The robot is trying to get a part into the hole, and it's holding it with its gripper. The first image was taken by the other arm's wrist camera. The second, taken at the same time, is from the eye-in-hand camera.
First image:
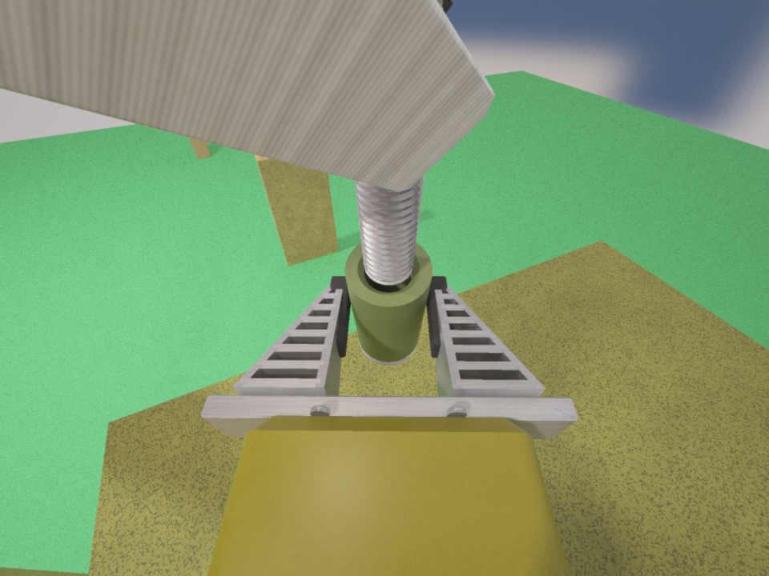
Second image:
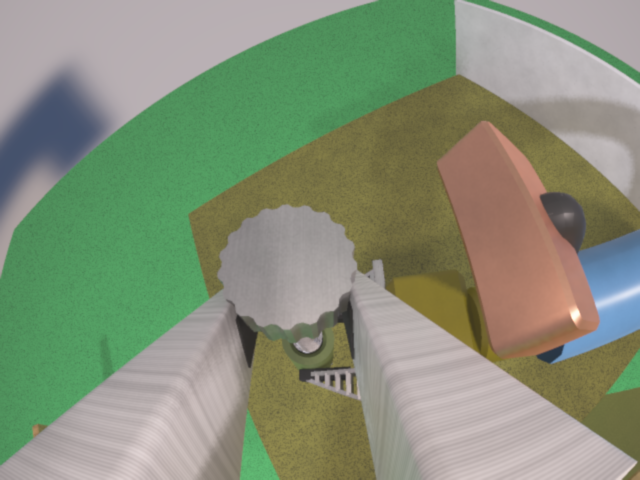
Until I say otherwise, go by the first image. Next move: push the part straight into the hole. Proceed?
Yes. It's lined up and straight, so slide it straight in.
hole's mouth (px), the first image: x=388, y=268
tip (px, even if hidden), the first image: x=388, y=265
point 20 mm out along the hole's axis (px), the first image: x=388, y=225
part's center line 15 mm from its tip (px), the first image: x=388, y=234
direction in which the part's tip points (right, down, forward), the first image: [0.01, 0.52, 0.86]
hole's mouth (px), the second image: x=307, y=339
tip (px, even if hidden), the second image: x=307, y=338
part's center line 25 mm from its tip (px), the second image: x=303, y=326
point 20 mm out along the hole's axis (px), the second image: x=305, y=329
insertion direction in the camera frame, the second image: [0.03, 0.53, 0.84]
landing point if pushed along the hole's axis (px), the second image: x=307, y=339
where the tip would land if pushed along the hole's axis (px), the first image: x=388, y=267
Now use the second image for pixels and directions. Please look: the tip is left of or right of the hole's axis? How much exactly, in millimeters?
0.0 mm
